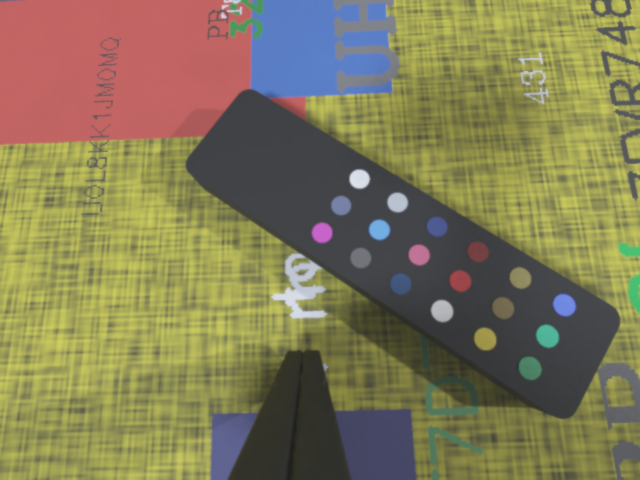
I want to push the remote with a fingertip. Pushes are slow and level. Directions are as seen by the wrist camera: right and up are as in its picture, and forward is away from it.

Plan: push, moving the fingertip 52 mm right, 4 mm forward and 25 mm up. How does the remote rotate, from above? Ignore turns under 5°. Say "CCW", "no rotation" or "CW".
CCW
